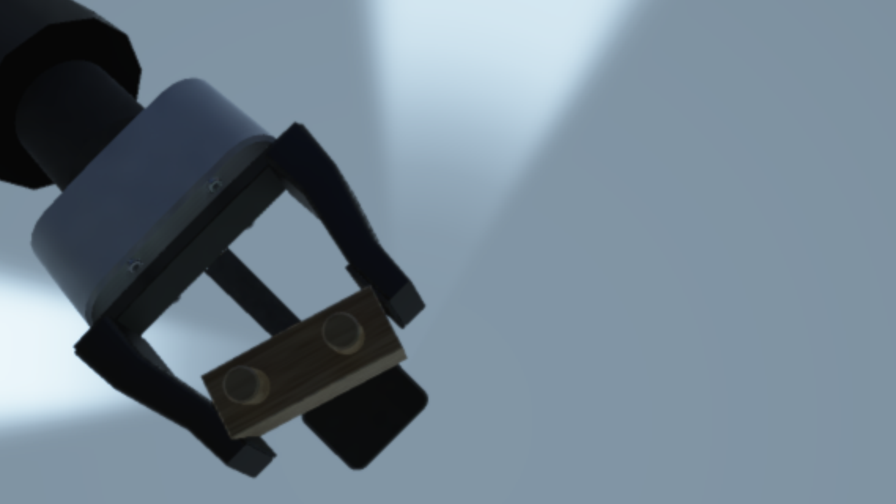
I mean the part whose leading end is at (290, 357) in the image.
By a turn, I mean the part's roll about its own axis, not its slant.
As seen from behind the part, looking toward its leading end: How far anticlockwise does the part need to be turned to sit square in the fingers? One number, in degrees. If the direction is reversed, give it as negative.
-18
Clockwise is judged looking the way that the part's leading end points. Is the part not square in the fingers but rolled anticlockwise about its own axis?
yes
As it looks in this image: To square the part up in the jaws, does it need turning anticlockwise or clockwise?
anticlockwise
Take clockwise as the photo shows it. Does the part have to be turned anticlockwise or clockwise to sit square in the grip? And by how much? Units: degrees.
anticlockwise, 18°
